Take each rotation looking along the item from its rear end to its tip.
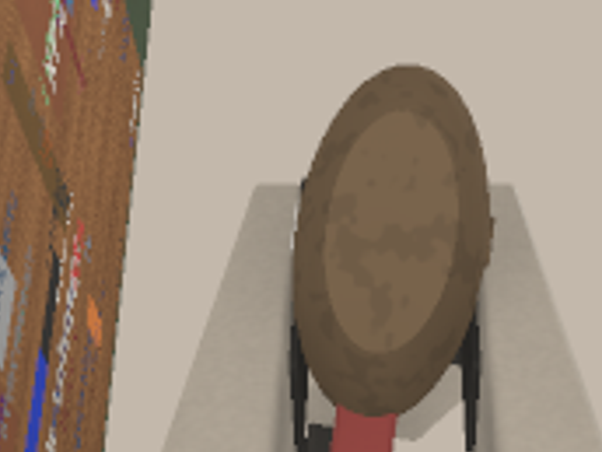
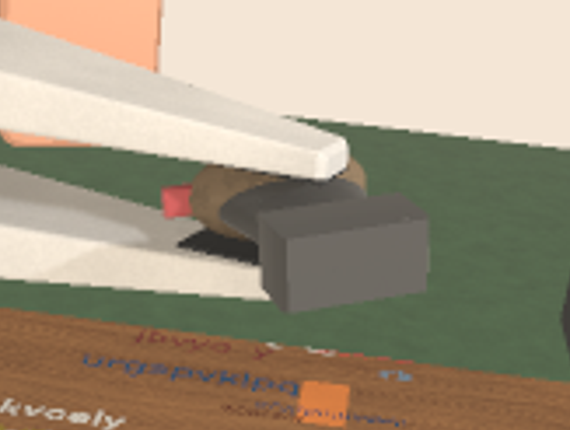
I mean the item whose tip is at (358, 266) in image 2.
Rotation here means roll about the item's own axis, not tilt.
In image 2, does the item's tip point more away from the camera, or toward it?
toward
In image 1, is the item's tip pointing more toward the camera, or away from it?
away
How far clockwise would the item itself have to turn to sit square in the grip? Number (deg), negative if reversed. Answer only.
-8
